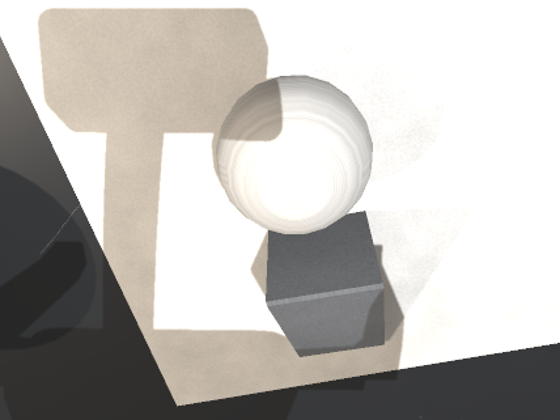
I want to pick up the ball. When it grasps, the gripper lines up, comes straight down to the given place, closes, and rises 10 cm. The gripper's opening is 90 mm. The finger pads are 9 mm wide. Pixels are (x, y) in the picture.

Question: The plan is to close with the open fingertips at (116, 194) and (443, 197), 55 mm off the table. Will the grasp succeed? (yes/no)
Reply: no
